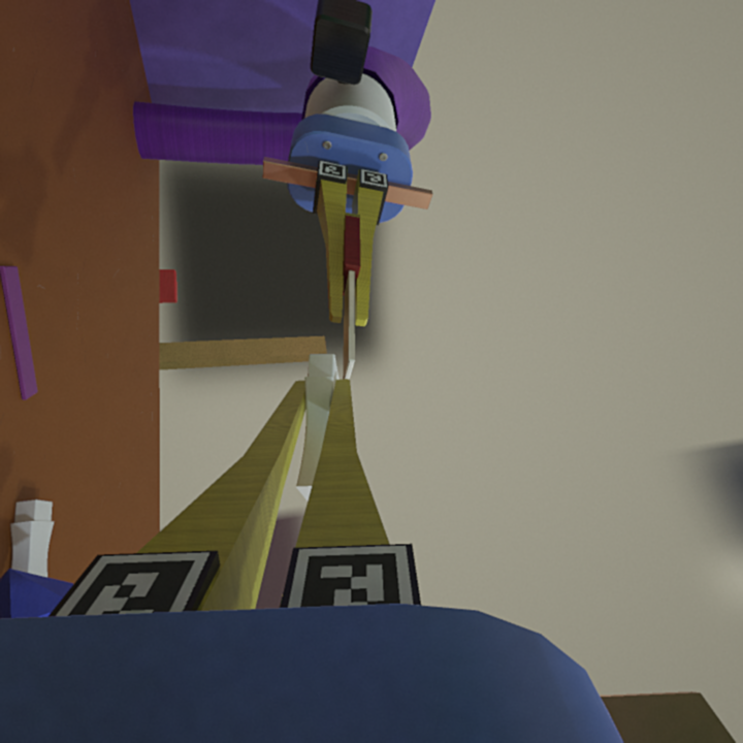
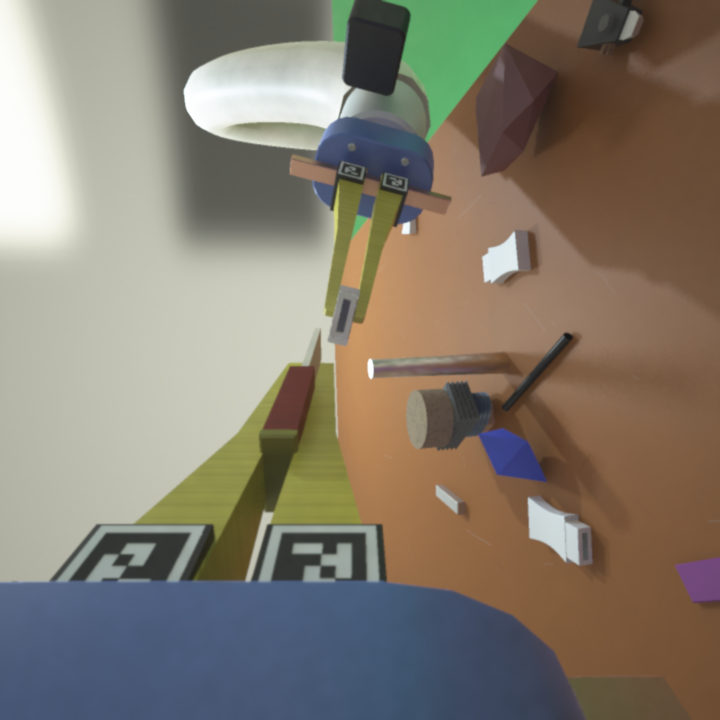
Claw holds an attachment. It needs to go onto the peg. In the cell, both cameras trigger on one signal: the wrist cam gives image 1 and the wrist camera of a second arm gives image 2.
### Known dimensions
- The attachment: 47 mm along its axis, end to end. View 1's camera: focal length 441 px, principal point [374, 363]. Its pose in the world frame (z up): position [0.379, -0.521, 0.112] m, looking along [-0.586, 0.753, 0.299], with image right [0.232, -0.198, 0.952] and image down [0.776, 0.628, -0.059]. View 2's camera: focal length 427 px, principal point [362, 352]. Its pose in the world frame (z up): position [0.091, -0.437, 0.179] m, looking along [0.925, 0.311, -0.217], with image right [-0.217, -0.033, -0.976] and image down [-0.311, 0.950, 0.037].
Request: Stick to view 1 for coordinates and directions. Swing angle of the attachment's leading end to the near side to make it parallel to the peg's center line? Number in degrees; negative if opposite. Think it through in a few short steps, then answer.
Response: Leading end at [324, 366]
30 mm back along its center line: [320, 444]
If it were straight, that would be at [321, 436]
The difference has a component of 9.6 px to the far side
At about 1.48 px/mm, that's 9.6 / 1.48 = 6.5 mm
Its back end leans asin(6.5 / 30) = 13° that way, so its leading end points to the near side
Answer: -13
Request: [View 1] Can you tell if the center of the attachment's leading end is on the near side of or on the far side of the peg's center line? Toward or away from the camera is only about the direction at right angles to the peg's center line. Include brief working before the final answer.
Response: View 1: leading end at [324, 366], peg at [348, 371]
View 2: leading end at [343, 316], peg at [318, 343]
Let g be the gap along the axis, d the offset away from view 1's camera, and s the offset to the right in view 1
s ≈ -9.4 mm
In view 1 it looks -1.9 mm out along the axis: 0.78 g + 0.62 d + 0.02 s = -1.9
In view 2 it looks 15.1 mm out along the axis: 0.3 g - 0.94 d - 0.15 s = 15.1
Solving: g = 7.5 mm, d = -12.2 mm
Answer: Near side
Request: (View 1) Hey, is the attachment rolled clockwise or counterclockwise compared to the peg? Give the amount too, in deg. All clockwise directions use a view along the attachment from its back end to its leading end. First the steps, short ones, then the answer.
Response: Across its leading end, its midline runs from [312, 366] to [336, 366]
Matched to the peg, that would run from [312, 365] to [336, 368]
So it's rolled about 13° counterclockwise
Answer: 13° counterclockwise
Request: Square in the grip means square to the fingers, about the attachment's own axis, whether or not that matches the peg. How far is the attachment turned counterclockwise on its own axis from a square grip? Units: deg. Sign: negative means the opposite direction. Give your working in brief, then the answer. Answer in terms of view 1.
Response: Across its leading end, its midline runs from [312, 366] to [336, 366]
Square in the fingers, that would run from [312, 366] to [336, 366]
So it's rolled about 0°
Answer: 0
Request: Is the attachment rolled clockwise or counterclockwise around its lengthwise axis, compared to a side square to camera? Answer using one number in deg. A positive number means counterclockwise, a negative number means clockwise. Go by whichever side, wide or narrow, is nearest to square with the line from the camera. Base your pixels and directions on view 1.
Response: 7
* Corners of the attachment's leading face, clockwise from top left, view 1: [308, 353], [334, 353], [339, 378], [316, 378]
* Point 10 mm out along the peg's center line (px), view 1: [348, 391]
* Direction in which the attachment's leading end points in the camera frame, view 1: [0.00, -0.89, 0.45]
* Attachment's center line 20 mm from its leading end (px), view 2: [343, 315]
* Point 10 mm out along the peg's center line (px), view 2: [320, 337]
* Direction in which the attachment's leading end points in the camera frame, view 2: [0.03, 0.10, -0.99]
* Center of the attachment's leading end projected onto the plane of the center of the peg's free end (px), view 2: [342, 320]
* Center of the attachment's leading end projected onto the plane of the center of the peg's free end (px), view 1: [325, 351]
